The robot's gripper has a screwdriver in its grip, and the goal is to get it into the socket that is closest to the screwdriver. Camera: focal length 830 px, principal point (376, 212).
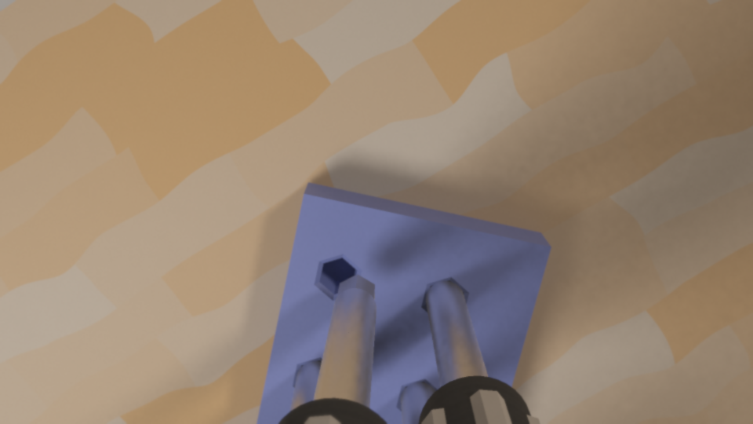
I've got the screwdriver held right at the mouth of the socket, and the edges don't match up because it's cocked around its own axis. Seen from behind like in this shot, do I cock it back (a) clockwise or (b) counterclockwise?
a
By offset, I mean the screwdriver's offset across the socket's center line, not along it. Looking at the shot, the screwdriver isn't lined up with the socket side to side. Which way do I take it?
Left
